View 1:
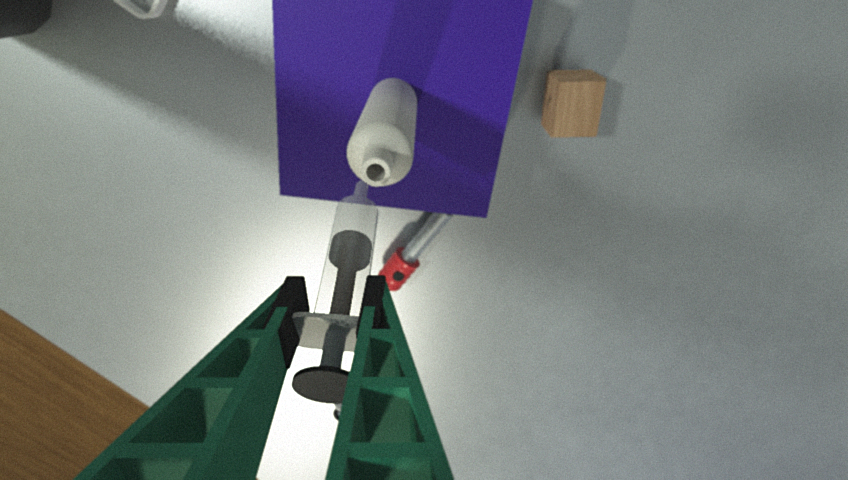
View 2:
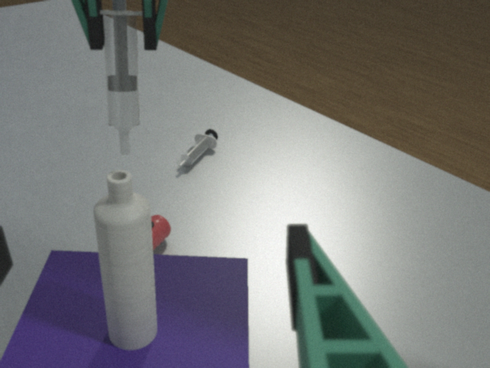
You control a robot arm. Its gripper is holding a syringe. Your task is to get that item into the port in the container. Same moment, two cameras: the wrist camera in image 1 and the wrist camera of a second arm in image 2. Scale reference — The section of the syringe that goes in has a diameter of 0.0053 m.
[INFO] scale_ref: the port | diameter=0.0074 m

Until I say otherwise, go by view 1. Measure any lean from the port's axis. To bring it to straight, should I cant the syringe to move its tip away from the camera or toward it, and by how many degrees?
Tip away from the camera, 15°

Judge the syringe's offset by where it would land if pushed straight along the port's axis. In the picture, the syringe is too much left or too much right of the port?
Too much left

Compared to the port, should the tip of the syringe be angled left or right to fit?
Right.
